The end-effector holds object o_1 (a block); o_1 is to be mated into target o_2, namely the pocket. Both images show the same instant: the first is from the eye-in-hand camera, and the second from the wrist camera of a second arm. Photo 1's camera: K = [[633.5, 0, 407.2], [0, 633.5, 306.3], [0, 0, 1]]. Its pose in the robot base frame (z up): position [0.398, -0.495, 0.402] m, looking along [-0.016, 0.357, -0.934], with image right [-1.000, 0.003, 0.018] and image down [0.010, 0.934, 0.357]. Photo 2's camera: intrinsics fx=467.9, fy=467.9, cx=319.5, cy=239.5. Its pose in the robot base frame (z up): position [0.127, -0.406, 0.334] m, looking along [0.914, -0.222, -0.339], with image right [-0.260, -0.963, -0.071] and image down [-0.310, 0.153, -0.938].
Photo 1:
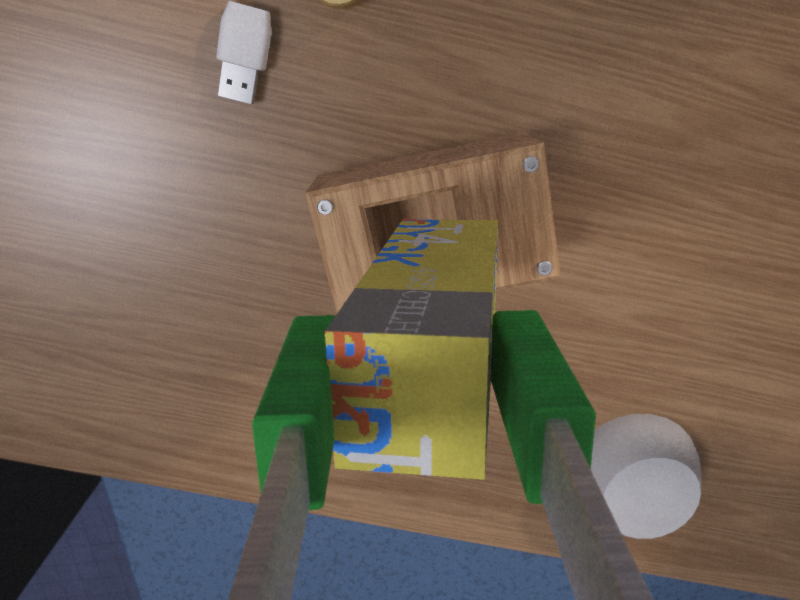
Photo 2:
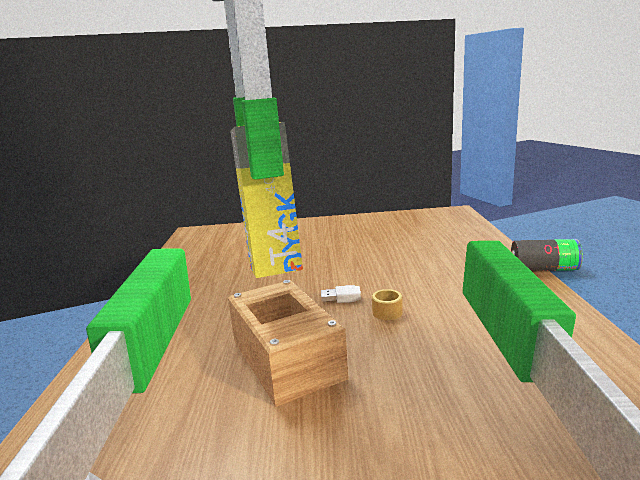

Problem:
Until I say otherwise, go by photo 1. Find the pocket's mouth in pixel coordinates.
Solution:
(419, 243)
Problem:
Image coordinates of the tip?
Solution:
(449, 265)
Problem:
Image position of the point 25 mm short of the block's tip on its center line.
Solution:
(441, 293)
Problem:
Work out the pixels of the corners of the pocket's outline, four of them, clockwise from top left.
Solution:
(364, 209), (455, 190), (471, 277), (384, 294)
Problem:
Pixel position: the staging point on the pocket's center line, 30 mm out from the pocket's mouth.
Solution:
(422, 271)
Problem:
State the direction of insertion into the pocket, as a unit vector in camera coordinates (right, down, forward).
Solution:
[-0.02, -0.36, 0.93]
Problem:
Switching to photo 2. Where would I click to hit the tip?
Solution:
(275, 269)
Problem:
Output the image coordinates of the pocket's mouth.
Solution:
(276, 305)
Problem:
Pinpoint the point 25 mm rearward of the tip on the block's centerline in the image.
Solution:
(270, 227)
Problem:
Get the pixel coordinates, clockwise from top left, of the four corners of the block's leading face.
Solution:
(250, 268), (293, 261), (303, 269), (256, 278)
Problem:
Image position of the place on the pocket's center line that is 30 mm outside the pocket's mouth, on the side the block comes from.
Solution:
(271, 261)
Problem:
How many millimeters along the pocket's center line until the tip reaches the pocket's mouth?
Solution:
28.3 mm
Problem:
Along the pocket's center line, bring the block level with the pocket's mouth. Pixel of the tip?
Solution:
(280, 311)
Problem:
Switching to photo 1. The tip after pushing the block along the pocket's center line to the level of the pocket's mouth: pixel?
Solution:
(443, 240)
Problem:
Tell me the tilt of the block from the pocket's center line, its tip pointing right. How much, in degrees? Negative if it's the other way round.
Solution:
9
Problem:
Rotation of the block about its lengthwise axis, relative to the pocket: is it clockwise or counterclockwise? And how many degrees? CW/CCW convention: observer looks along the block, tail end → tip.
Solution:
10° clockwise
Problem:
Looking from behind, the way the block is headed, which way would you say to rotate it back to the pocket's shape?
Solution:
Counterclockwise.
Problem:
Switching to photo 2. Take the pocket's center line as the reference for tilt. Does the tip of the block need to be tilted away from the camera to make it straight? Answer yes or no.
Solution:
yes
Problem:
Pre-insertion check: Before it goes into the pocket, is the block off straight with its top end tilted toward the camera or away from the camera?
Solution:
Its top end is tilted 10° away from the camera.
